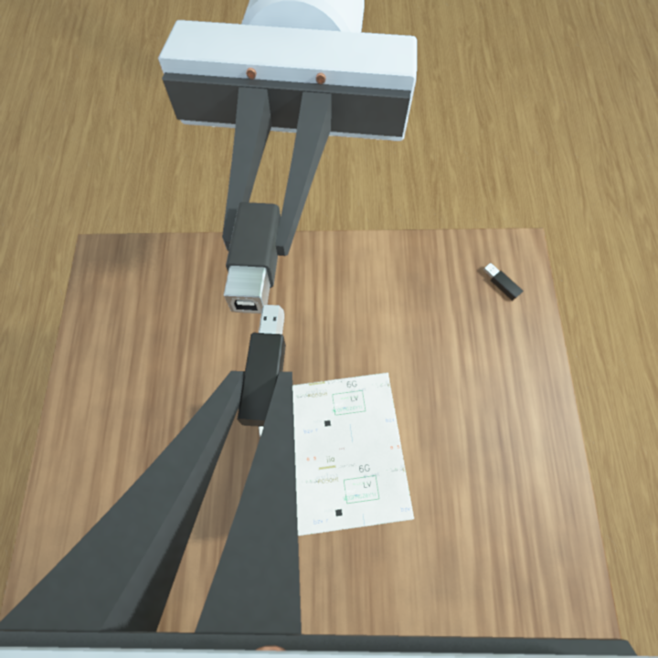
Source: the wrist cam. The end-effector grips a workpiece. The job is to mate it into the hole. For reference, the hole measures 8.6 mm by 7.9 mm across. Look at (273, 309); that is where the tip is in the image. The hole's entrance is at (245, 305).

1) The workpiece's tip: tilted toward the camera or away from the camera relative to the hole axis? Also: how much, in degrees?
0.0°

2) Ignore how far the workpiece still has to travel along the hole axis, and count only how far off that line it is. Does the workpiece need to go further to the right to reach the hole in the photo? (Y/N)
N

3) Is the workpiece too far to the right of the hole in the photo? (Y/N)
Y

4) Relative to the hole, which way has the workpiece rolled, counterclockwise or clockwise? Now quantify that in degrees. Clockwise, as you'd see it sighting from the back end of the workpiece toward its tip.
counterclockwise, 0.2°

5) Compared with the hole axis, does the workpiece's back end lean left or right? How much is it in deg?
0.0°

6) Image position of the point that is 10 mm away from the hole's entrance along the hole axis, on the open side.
(241, 328)

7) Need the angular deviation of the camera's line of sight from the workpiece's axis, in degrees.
62.0°

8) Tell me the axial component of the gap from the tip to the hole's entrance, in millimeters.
1.3 mm

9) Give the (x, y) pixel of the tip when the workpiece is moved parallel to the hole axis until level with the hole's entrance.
(273, 306)
